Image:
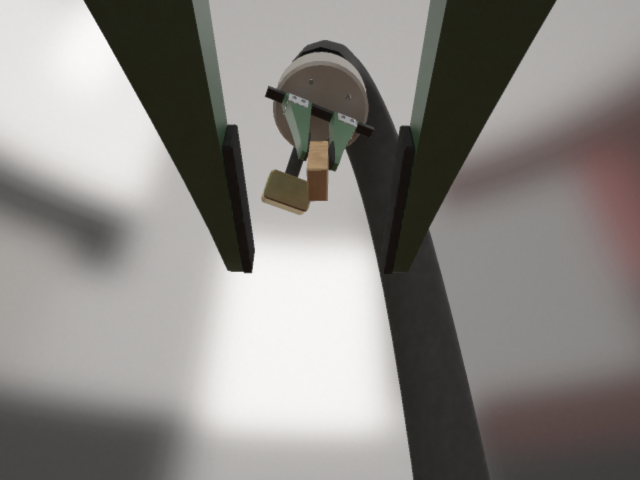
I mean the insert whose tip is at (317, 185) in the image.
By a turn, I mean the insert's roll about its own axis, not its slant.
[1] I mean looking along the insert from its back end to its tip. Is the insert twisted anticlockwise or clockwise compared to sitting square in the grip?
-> clockwise
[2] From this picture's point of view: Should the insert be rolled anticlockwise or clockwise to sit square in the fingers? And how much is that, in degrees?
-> clockwise, 23°
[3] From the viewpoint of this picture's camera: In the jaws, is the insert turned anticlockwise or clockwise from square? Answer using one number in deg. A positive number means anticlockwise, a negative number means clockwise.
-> 23
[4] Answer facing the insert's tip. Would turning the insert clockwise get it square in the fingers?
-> yes
